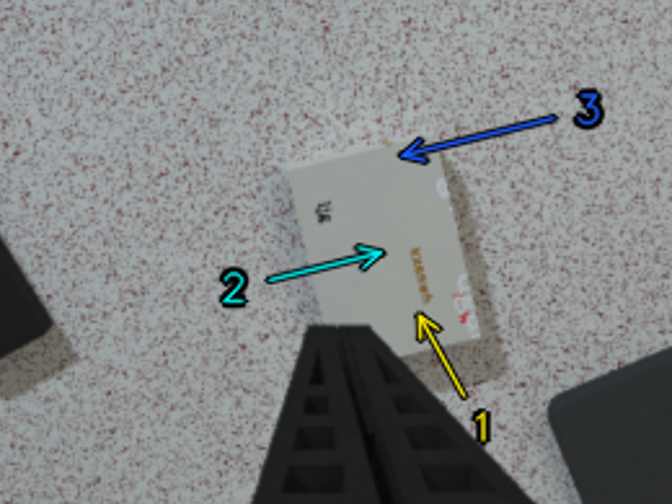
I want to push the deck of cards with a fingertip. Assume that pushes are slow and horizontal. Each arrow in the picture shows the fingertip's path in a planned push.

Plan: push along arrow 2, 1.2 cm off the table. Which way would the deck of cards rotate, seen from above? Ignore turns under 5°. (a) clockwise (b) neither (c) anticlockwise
b
